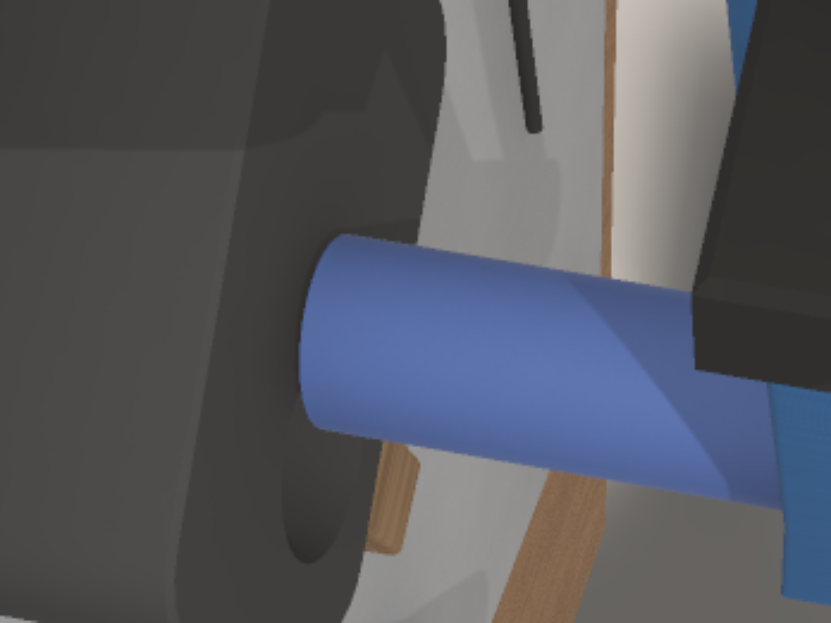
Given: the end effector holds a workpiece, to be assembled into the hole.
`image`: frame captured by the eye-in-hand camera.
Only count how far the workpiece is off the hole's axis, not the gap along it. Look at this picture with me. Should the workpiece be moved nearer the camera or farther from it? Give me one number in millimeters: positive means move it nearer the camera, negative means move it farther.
-8 mm
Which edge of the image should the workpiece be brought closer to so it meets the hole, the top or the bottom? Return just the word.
bottom
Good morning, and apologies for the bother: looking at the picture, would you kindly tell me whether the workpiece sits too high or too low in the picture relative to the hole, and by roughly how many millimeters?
Too high, by 14 mm
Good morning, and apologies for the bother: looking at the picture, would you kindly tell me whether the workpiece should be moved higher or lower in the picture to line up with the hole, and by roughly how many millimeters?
Lower, by 14 mm
